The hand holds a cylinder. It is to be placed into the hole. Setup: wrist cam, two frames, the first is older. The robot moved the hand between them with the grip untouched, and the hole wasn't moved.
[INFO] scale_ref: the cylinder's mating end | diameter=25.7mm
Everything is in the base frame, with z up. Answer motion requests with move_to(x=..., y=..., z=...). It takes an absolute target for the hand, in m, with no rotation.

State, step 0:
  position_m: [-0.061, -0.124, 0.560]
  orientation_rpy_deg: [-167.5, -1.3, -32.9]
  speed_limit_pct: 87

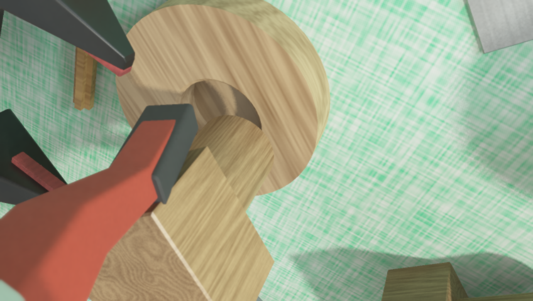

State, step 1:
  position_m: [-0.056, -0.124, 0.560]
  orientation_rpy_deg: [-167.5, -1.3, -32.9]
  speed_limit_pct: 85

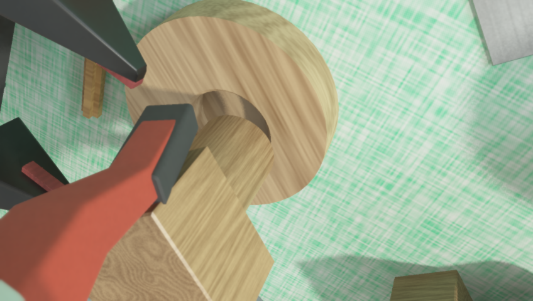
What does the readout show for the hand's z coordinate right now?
0.560
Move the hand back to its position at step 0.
move_to(x=-0.061, y=-0.124, z=0.560)
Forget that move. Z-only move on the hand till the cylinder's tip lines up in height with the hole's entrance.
move_to(x=-0.056, y=-0.124, z=0.551)
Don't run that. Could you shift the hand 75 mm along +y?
move_to(x=-0.056, y=-0.049, z=0.560)
